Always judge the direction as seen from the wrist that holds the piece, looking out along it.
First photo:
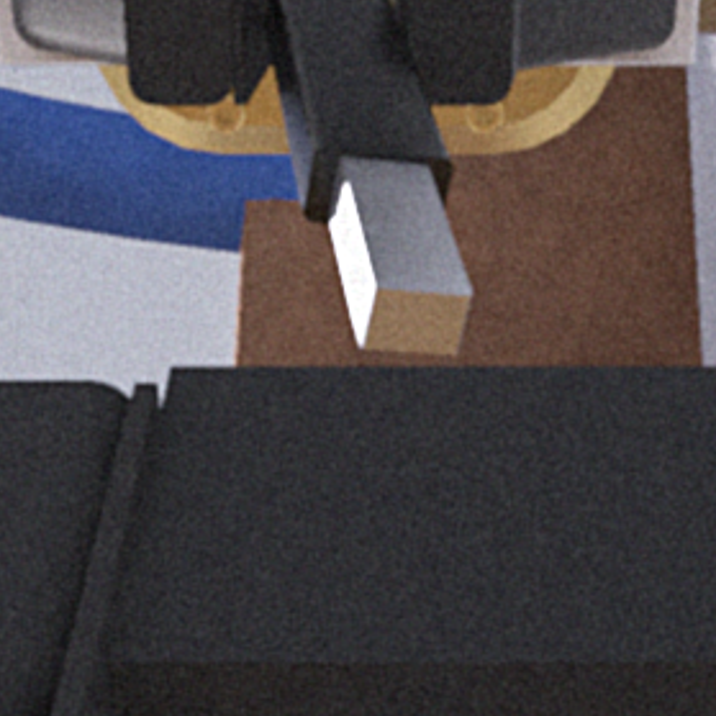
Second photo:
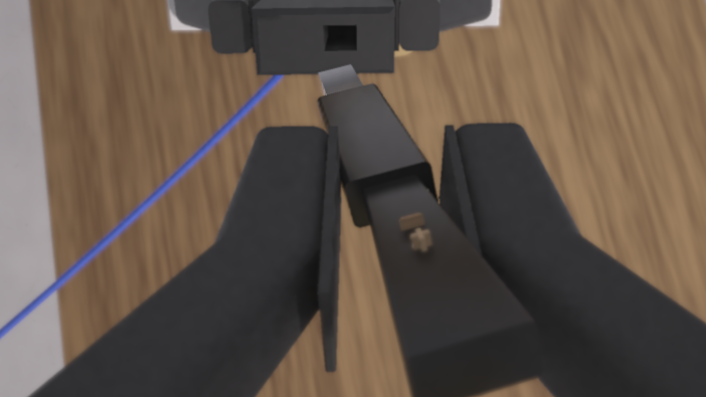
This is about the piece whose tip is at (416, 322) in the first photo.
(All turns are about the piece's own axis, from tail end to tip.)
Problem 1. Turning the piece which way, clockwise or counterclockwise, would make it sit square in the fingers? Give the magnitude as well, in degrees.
Clockwise, 11°
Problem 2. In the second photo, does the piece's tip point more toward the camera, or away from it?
Away
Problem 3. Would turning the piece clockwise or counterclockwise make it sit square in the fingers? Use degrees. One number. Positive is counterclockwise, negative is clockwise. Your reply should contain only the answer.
-11
